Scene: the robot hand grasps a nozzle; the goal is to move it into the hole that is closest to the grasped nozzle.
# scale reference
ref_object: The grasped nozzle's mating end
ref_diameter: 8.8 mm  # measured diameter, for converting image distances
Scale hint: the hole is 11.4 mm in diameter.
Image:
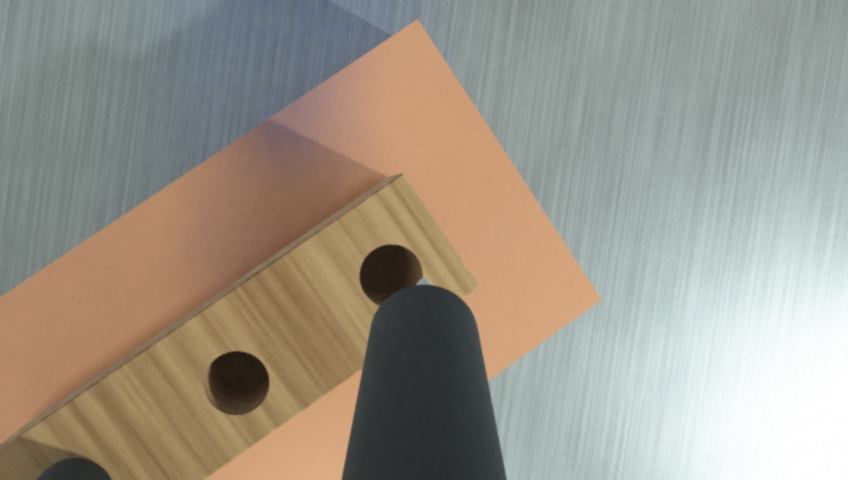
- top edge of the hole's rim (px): (391, 244)
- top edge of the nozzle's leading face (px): (424, 278)
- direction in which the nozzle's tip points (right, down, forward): [0.00, -0.22, 0.98]

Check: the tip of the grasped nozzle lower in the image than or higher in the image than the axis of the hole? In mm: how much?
0.9 mm higher

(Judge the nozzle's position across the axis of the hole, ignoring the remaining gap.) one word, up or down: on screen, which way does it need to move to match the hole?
down
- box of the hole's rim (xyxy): [359, 244, 422, 307]
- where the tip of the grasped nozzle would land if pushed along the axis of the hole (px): (406, 270)

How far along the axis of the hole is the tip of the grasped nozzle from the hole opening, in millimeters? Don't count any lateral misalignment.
Unclear when looking along the axis: roughly 11 to 27 mm. A look from the side would settle it.

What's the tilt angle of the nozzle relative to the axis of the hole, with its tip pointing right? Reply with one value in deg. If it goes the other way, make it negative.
+7
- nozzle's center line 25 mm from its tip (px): (424, 338)
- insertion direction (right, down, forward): [-0.13, -0.05, 0.99]

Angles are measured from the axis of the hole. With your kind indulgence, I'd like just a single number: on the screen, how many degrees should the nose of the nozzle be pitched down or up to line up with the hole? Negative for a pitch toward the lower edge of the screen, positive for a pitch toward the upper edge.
-10°

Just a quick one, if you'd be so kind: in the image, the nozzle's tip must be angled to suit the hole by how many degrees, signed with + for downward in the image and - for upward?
+10°
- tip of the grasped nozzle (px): (424, 283)
